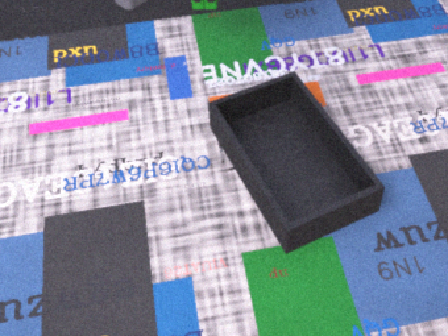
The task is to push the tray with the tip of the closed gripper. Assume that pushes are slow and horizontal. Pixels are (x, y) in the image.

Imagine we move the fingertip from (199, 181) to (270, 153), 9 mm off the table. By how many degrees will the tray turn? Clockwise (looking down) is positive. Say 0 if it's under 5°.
21
